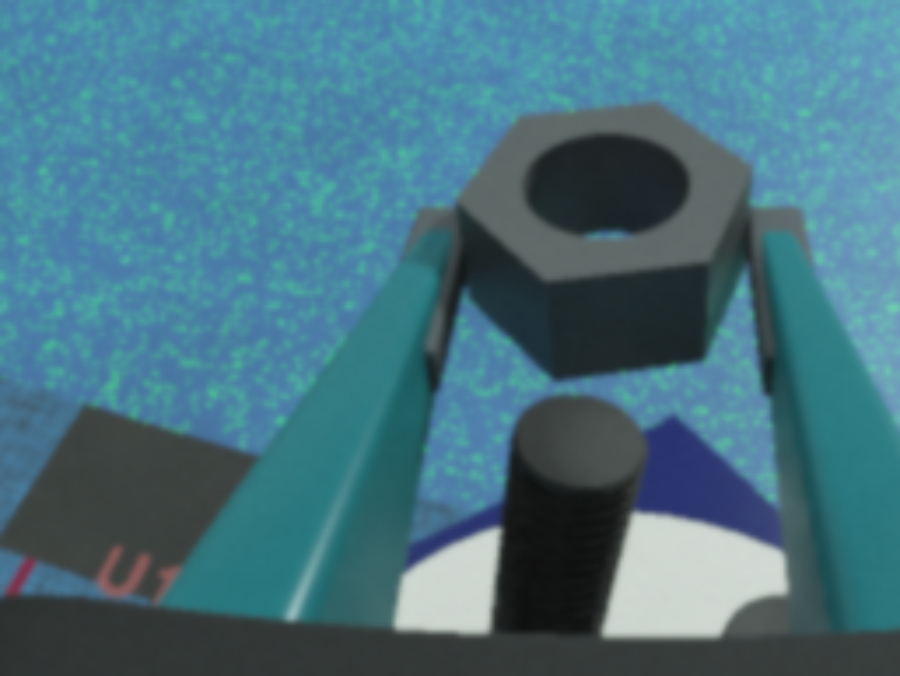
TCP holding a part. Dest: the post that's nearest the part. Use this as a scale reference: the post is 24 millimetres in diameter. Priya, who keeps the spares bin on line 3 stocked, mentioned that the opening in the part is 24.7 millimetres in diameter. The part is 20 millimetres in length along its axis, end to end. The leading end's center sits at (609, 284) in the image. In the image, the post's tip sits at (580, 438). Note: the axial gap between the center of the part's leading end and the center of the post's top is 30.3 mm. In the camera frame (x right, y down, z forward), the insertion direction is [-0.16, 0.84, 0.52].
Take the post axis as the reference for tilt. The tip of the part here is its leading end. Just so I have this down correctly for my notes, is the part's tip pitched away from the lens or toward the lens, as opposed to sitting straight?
Away
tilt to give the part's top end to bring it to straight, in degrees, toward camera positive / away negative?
-5°
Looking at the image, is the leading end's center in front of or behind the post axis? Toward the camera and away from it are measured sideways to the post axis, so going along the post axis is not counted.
Behind
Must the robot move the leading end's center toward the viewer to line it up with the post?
Yes
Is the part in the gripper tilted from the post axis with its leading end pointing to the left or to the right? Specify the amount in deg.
Right, 9 deg
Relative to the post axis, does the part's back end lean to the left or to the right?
Left
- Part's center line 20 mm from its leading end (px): (606, 185)
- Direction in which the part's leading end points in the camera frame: [-0.01, 0.81, 0.58]
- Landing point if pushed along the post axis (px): (585, 416)
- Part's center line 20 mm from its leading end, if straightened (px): (628, 181)
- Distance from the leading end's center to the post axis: 5.5 mm
